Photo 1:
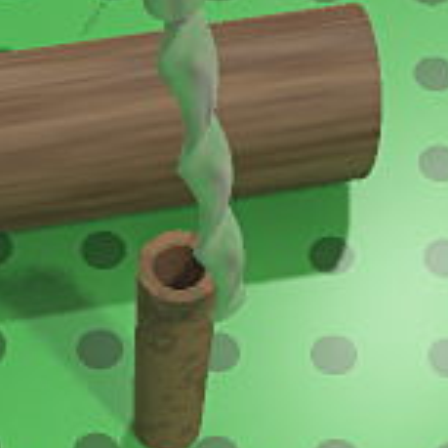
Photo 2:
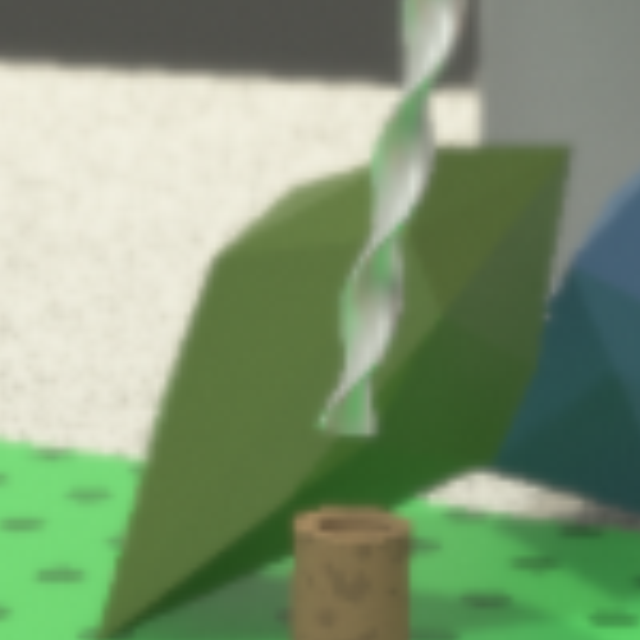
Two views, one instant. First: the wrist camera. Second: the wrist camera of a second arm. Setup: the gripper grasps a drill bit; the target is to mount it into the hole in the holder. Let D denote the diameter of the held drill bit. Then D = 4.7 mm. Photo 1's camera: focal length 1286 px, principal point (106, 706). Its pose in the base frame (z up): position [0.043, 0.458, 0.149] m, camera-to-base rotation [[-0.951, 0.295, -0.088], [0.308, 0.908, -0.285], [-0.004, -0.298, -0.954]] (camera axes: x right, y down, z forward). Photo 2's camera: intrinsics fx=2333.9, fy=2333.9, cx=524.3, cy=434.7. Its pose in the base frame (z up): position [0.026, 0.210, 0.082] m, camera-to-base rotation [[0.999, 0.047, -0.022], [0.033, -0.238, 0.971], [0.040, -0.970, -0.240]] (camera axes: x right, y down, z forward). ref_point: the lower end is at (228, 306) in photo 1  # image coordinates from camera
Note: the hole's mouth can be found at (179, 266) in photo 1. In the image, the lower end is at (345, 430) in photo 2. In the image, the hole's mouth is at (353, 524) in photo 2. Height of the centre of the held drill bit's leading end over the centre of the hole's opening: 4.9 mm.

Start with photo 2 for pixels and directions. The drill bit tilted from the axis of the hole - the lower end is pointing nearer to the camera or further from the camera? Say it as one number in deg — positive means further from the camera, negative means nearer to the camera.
3
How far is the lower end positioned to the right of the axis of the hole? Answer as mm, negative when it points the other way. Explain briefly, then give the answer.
Lower end at (345, 430), hole at (353, 524)
Gap along the axis ≈ 4.9 mm
Pushed straight in, it lands at (343, 490)
Its miss has a component of 10.0 px to the left
Scale that way ≈ 12.93 px/mm
Offset = 10.0 / 12.93 = 0.8 mm
=> -0.8
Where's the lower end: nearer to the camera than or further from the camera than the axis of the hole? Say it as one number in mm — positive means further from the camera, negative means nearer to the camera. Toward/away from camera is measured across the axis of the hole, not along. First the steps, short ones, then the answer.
Photo 2: lower end at (345, 430), hole at (353, 524)
Photo 1: lower end at (228, 306), hole at (179, 266)
Let g be the gap along the axis, d the offset away from photo 2's camera, and s the offset to the right in photo 2
s ≈ -0.8 mm
In photo 2 it looks 7.4 mm out along the axis: 0.96 g + 0.28 d = 7.4
In photo 1 it looks -3.5 mm out along the axis: 0.59 g - 0.71 d - 0.38 s = -3.5
Solving: g = 4.9 mm, d = 9.5 mm
=> 9.5
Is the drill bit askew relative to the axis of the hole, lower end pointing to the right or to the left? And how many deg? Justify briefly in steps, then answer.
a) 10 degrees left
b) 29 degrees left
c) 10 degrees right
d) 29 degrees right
Lower end at (345, 430)
30 mm back along its center line: (423, 58)
If it were straight, that would be at (353, 47)
The difference has a component of 69.8 px to the right
At about 13.23 px/mm, that's 69.8 / 13.23 = 5.3 mm
Its top leans asin(5.3 / 30) = 10° that way, so its lower end points to the left
=> a
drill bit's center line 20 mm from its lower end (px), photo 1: (205, 175)
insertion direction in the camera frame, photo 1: [0.00, 0.30, 0.95]
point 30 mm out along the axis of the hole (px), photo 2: (362, 126)
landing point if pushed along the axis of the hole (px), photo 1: (224, 334)
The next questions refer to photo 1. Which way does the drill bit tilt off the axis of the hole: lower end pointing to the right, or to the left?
right
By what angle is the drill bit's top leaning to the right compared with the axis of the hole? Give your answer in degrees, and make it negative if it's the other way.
-10
